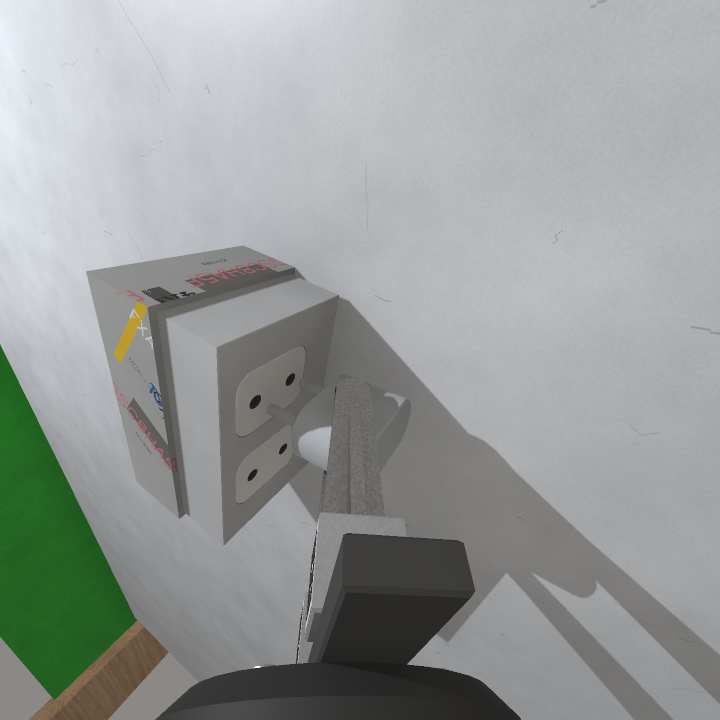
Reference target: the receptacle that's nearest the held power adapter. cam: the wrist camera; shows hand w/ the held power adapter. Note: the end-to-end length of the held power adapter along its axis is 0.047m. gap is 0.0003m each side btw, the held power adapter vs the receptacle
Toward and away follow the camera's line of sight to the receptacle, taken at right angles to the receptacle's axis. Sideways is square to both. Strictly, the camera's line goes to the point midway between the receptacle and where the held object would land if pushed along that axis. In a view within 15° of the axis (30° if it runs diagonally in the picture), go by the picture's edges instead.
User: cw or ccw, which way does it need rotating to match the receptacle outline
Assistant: cw
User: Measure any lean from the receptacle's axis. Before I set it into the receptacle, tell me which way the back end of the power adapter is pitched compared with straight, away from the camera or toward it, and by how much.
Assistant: Toward the camera by 4.9°
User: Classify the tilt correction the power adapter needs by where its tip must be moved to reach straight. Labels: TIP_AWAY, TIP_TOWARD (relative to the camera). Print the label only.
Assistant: TIP_TOWARD
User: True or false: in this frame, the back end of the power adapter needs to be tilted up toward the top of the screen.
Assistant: False
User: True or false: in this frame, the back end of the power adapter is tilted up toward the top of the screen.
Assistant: True
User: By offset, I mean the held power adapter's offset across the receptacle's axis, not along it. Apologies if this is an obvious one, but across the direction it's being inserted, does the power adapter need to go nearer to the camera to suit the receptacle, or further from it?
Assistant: nearer
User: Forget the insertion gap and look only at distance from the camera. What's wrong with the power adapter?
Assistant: Too far from the camera.
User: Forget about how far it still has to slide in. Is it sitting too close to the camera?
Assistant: No
